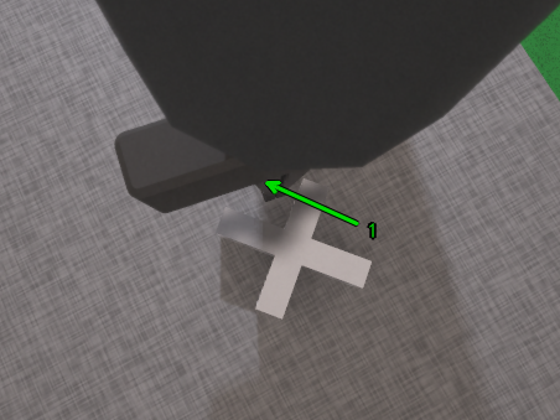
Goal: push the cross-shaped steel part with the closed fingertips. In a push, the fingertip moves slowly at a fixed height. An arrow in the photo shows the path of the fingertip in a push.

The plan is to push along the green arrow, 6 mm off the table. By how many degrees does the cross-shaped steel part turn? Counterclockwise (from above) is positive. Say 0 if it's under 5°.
45
